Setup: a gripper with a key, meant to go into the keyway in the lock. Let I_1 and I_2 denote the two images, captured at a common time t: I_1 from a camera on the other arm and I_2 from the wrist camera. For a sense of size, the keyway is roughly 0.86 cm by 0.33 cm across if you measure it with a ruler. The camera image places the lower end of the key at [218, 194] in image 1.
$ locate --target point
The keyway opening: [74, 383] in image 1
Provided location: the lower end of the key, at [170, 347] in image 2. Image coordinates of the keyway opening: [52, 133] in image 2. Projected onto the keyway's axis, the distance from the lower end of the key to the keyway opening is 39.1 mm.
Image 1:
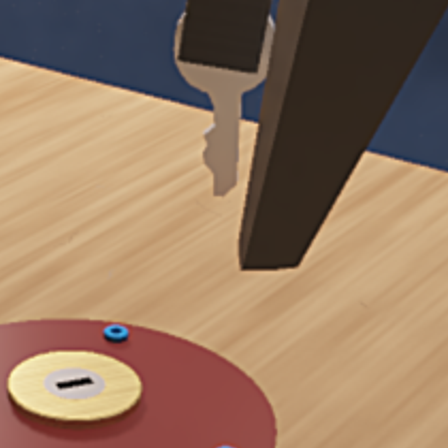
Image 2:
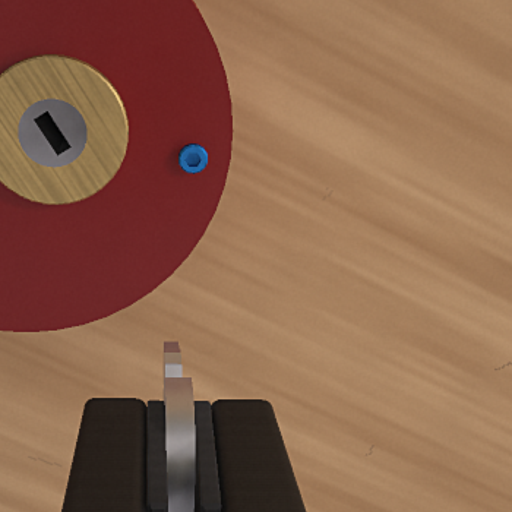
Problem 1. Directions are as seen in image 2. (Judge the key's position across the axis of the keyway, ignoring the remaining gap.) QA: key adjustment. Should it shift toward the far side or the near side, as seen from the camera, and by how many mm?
Near side, 24.7 mm

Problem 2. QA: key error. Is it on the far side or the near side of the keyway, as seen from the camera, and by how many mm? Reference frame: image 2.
Far side, 24.7 mm

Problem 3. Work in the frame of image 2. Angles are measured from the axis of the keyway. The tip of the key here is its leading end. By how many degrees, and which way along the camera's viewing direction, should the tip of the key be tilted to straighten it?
1.9° toward the camera

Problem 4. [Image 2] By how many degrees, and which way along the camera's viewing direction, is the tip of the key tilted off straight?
1.9° away from the camera

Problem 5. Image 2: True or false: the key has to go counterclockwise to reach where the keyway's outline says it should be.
True.

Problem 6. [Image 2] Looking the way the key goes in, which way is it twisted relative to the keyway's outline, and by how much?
Clockwise, 32.1°
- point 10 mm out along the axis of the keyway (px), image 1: [75, 344]
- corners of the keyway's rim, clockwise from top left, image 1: [53, 383], [89, 376], [95, 383], [59, 390]
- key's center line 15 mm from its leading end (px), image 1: [221, 130]
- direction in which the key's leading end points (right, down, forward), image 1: [0.03, 0.89, 0.45]
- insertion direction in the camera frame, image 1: [-0.01, 0.89, 0.46]
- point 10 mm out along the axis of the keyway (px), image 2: [47, 145]
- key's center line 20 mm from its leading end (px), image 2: [174, 405]
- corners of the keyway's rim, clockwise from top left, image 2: [33, 119], [47, 110], [71, 147], [57, 155]
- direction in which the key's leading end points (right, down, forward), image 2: [0.02, -0.36, 0.93]
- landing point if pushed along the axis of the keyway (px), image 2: [165, 262]
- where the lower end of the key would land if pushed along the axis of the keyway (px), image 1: [206, 347]

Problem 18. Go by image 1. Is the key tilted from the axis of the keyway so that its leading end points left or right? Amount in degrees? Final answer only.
2.0° right

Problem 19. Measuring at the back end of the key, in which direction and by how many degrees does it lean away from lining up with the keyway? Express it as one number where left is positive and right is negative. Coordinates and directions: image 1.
+2.0°
